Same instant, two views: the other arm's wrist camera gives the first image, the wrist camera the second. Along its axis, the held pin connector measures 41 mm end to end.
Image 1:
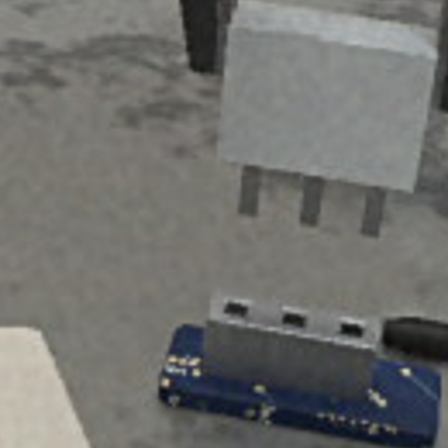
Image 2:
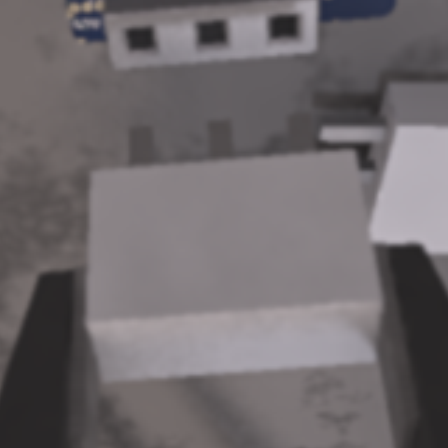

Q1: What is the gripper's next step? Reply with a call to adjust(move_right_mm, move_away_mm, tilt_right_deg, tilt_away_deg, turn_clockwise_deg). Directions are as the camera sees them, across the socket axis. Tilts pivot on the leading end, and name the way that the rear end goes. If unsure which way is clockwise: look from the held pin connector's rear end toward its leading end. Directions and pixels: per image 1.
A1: adjust(0.0, 0.0, 0, 0, 0)
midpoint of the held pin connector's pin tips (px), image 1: (309, 221)
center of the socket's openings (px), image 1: (294, 317)
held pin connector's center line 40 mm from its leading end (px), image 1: (334, 30)
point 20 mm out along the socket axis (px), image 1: (307, 233)
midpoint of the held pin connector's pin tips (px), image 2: (219, 129)
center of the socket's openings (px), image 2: (212, 35)
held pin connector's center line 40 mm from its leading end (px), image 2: (235, 338)
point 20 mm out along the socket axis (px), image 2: (218, 117)
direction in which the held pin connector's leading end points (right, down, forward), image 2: [-0.04, -0.80, 0.60]
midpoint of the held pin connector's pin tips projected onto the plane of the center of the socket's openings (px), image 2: (212, 35)
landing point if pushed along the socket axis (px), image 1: (294, 316)
